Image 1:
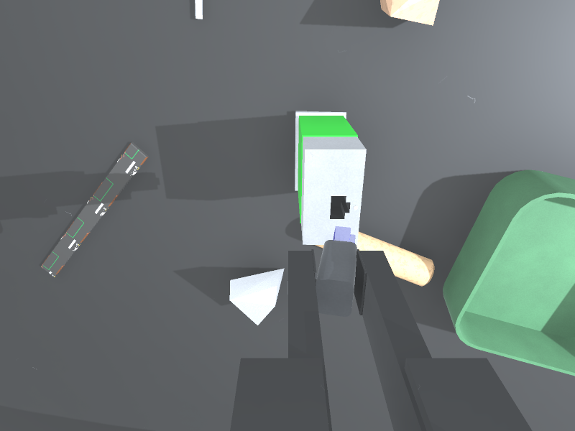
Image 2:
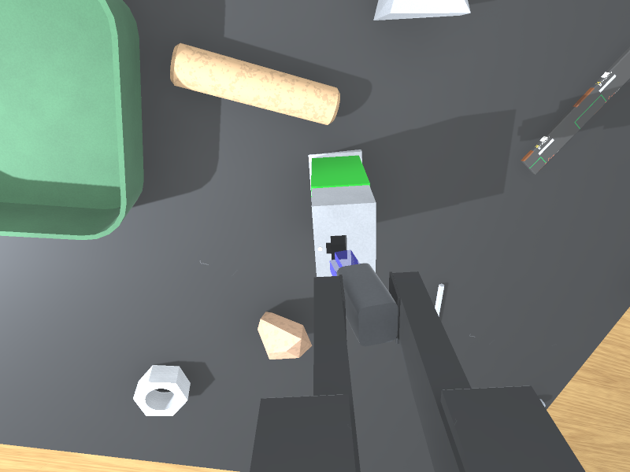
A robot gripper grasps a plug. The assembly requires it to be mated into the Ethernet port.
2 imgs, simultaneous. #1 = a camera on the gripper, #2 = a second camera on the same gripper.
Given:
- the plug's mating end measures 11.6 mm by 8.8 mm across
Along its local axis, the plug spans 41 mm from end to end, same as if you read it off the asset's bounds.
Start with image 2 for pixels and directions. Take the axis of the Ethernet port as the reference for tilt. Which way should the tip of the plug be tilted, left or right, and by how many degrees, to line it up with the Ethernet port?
Right, 12 degrees

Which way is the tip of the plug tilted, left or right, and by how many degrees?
Left, 12 degrees

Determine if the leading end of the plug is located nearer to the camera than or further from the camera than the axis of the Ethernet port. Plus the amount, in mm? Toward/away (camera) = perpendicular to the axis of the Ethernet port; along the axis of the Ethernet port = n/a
4.4 mm nearer

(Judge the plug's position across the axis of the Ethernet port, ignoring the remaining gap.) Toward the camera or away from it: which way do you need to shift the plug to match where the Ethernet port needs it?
Away

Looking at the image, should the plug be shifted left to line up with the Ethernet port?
Yes

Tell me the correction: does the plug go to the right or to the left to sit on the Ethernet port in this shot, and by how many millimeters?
To the left, 0.9 millimeters
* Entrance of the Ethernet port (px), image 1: [337, 207]
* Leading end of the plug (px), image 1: [342, 238]
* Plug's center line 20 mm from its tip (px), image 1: [338, 263]
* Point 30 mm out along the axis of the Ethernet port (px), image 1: [347, 237]
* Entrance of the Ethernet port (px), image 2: [339, 247]
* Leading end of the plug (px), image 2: [343, 263]
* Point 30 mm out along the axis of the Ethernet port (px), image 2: [343, 283]
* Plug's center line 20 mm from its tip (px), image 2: [357, 289]
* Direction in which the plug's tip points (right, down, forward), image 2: [-0.20, -0.40, 0.89]
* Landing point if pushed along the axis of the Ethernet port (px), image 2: [339, 238]
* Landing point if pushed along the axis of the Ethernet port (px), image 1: [336, 215]
